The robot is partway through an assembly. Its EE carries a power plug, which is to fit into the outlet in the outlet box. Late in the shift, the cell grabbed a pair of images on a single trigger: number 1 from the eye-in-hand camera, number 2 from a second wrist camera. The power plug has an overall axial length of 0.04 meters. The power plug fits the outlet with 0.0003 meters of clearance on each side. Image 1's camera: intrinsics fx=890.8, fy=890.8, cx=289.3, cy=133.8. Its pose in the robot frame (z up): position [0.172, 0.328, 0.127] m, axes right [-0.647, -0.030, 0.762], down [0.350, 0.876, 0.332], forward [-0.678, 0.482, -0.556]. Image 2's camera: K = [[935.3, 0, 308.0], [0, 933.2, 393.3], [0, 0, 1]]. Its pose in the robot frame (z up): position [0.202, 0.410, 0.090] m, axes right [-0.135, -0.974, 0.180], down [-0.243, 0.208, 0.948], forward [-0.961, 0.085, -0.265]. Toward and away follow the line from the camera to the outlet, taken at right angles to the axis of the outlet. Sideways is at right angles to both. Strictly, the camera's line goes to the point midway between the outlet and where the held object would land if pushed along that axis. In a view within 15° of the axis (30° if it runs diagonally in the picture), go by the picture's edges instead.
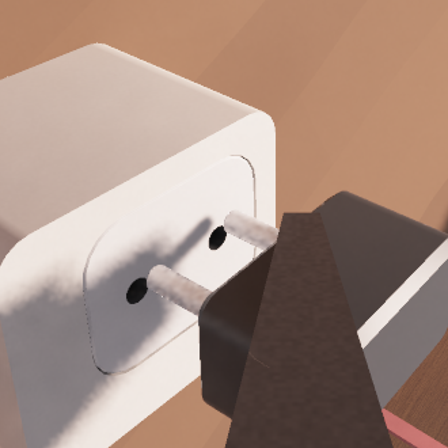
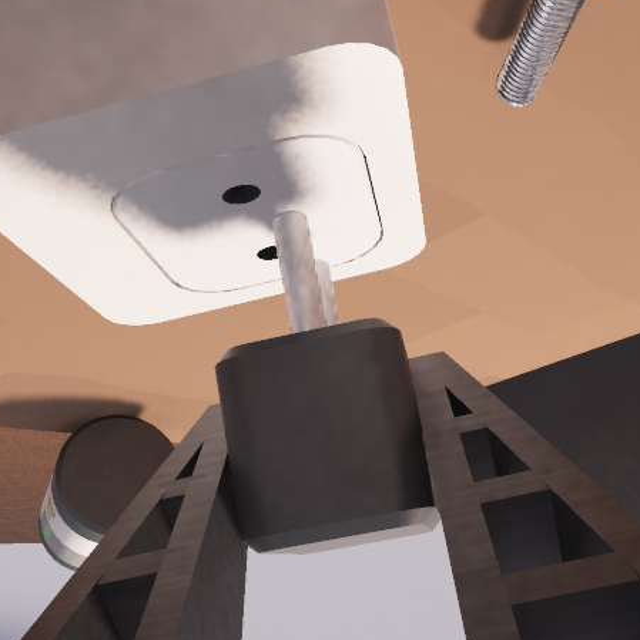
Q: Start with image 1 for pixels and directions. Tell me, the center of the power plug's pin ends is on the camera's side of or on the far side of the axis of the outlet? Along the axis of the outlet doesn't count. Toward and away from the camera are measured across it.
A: Camera's side
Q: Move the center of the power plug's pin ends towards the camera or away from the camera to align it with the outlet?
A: Away
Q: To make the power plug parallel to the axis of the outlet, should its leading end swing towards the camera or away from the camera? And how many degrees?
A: Away, 3°
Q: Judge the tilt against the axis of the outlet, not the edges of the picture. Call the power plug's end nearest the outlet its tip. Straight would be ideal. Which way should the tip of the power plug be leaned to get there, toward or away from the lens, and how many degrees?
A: Away from the lens, 3°
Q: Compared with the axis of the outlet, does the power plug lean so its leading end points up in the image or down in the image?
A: Down
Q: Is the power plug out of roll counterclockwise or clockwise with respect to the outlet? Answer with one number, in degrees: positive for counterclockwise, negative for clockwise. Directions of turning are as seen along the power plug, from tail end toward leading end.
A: 0
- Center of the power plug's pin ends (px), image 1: [193, 246]
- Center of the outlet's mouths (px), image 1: [179, 263]
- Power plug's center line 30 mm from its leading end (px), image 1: [342, 323]
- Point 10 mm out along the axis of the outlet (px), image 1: [220, 288]
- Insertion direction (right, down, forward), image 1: [-0.76, -0.33, 0.56]
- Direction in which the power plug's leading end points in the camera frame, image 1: [-0.80, -0.32, 0.50]
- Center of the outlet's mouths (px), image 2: [258, 225]
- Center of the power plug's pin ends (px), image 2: [301, 241]
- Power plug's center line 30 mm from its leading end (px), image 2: [341, 463]
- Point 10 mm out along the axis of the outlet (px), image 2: [271, 294]
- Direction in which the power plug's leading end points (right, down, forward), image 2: [-0.17, -0.97, 0.20]
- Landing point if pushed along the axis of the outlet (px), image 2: [297, 217]
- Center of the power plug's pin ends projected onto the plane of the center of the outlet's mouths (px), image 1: [178, 238]
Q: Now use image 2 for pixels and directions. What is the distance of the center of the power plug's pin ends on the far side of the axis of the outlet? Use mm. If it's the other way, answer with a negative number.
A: -0.3
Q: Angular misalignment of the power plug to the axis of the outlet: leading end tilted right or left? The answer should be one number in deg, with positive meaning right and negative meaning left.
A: 1
